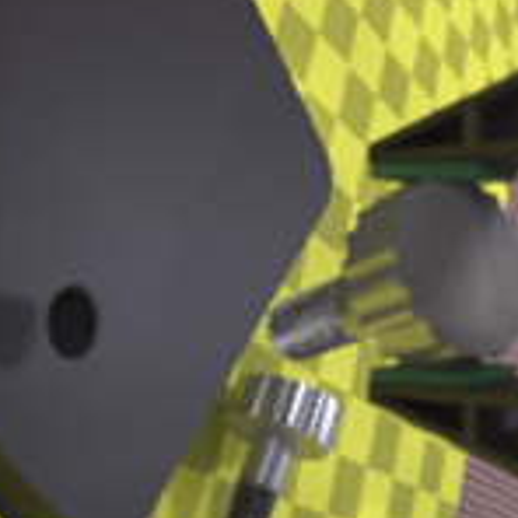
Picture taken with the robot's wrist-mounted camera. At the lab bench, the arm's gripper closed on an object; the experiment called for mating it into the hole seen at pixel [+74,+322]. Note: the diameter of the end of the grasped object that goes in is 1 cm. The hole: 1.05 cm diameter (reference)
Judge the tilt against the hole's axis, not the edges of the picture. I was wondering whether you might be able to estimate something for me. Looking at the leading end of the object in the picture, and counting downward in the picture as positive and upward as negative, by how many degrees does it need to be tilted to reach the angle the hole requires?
-13.5°
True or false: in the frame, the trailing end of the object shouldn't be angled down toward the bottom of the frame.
False
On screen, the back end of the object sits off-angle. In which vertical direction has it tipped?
Up
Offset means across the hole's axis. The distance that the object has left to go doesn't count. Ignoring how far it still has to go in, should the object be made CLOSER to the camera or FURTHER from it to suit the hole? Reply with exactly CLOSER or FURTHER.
CLOSER
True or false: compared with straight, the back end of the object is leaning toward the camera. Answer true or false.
true
